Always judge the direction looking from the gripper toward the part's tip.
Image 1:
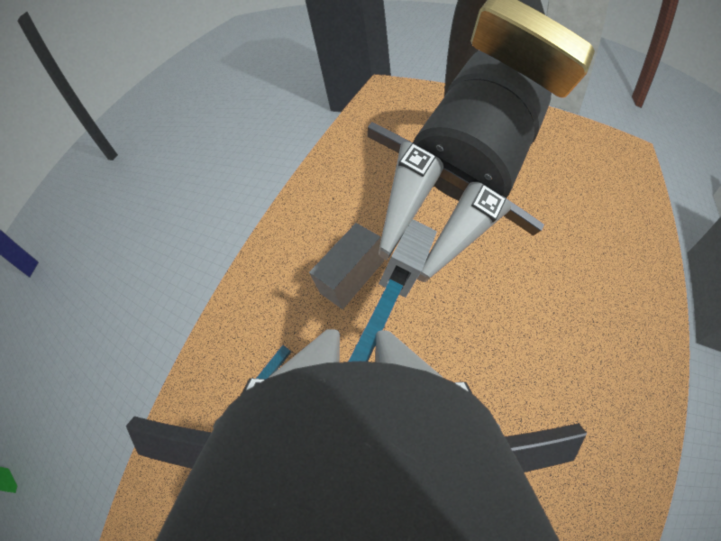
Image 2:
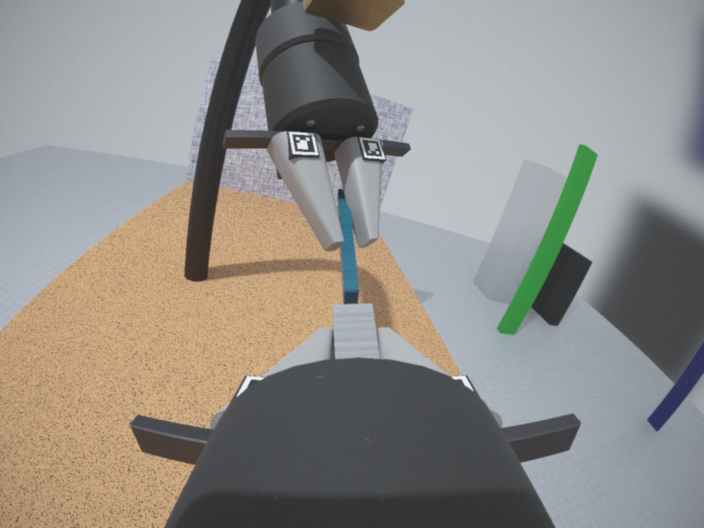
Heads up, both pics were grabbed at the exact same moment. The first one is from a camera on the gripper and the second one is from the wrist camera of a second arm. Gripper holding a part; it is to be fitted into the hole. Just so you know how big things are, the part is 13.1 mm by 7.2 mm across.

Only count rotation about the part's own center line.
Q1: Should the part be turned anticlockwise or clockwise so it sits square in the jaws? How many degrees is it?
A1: Anticlockwise, 15°
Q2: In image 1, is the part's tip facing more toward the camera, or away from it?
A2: Away
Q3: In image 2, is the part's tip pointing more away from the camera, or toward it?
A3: Toward
